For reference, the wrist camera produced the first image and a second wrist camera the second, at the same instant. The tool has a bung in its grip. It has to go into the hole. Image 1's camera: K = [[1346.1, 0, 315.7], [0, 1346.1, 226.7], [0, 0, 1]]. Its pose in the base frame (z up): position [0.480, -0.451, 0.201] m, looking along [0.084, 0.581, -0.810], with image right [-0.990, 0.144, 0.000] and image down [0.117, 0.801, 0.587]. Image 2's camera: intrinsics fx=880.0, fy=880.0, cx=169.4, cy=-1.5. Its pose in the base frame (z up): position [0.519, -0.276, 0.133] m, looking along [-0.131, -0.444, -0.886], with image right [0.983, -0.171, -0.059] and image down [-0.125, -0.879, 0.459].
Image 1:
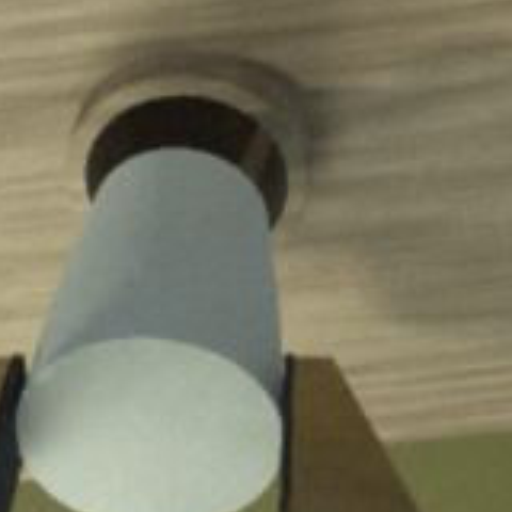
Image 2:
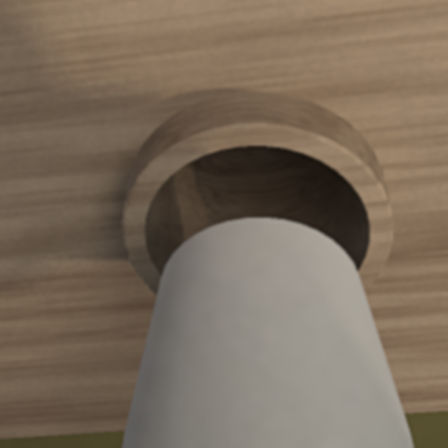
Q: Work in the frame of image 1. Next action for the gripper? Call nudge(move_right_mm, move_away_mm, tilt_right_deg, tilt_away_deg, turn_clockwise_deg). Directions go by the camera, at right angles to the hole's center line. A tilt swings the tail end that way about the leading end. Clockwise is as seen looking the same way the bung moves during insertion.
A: nudge(0.2, 0.2, 0, 0, 0)
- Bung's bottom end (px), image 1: (180, 222)
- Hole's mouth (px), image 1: (187, 183)
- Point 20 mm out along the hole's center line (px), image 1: (174, 273)
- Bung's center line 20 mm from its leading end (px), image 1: (166, 321)
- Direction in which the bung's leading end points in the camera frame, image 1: [0.00, -0.59, 0.81]
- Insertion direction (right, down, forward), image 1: [0.00, -0.59, 0.81]
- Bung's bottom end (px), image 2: (259, 295)
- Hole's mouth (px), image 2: (256, 236)
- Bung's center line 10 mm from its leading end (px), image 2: (262, 368)
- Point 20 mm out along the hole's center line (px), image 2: (261, 372)
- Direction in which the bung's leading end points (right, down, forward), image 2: [0.06, -0.46, 0.89]
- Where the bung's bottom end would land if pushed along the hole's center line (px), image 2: (257, 237)
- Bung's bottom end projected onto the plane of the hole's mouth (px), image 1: (186, 181)
